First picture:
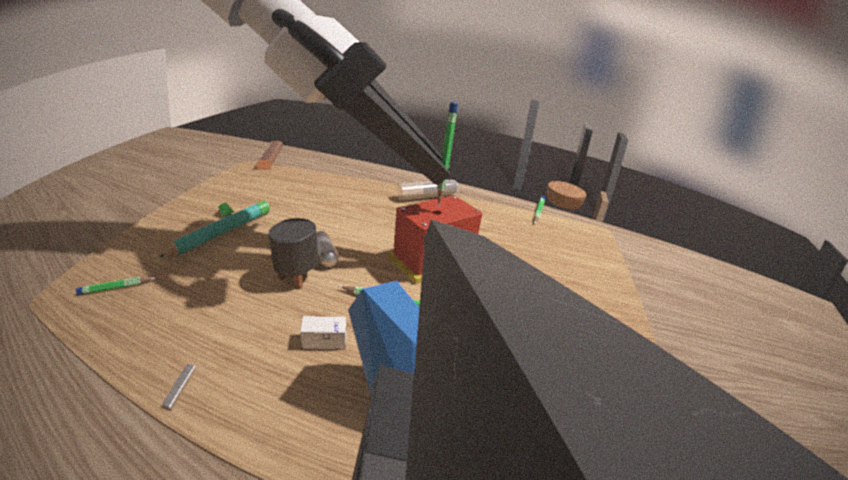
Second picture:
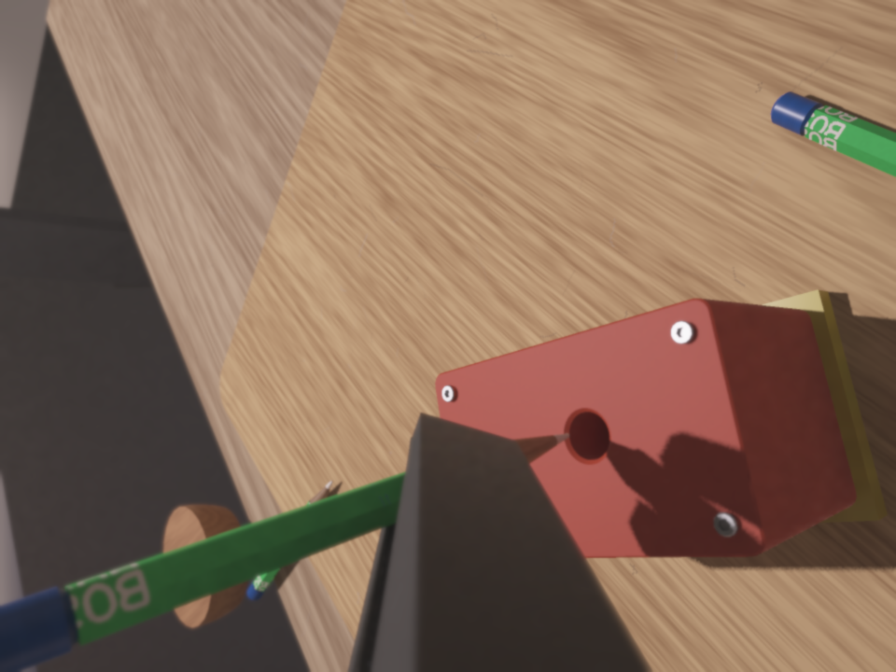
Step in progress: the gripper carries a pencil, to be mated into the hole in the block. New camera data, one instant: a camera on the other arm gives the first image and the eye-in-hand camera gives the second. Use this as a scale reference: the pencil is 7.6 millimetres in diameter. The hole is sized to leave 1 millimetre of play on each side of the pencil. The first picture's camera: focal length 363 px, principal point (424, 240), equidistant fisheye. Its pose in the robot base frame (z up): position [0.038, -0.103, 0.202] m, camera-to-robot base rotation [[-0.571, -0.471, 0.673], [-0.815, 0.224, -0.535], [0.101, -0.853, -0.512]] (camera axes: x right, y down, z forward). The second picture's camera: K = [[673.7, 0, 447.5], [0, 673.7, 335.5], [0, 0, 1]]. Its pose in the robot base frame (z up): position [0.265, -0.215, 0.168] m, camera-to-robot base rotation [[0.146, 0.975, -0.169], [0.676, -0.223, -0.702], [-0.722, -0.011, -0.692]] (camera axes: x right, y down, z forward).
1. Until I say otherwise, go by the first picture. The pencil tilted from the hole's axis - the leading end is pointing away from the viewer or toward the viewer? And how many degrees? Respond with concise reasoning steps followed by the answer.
If it were straight, the pencil would be seen about 65° from end-on
It's seen about 76° from end-on
Its tail end leans 76 - 65 = 11° away from the viewer, so its leading end points toward the viewer
=> 11° toward
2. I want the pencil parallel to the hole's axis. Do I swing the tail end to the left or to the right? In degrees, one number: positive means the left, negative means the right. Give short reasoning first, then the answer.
Leading end at (438, 207)
50 mm back along its center line: (446, 152)
If it were straight, that would be at (445, 154)
The difference has a component of 1.2 px to the right
At about 1.16 px/mm, that's 1.2 / 1.16 = 1.0 mm
Its tail end leans asin(1.0 / 50) = 1° that way, so its leading end points to the left
=> 1
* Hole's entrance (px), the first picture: (436, 212)
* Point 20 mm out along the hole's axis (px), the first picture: (439, 192)
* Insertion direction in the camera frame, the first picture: [-0.10, 0.85, 0.51]
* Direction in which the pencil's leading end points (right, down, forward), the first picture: [-0.14, 0.93, 0.33]
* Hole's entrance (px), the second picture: (586, 436)
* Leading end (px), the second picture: (568, 435)
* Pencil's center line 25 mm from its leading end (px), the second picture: (468, 471)
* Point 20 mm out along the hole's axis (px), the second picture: (521, 446)
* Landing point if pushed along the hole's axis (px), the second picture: (582, 433)
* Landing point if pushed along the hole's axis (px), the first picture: (437, 212)
